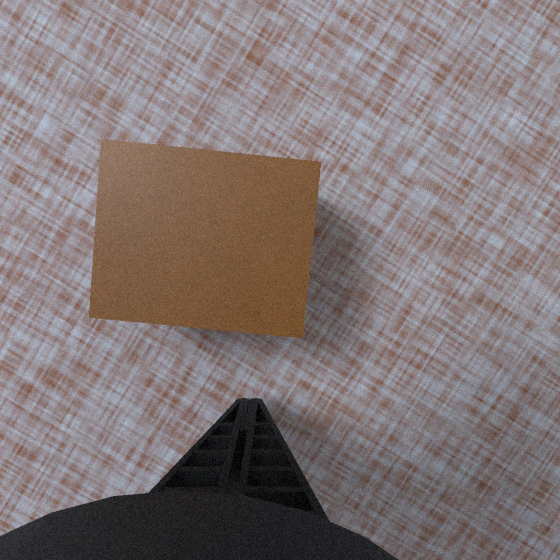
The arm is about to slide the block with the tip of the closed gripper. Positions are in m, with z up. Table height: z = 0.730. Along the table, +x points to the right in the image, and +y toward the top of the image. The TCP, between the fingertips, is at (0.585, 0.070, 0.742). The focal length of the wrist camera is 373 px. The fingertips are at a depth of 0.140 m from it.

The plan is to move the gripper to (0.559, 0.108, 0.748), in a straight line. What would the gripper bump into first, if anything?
The block
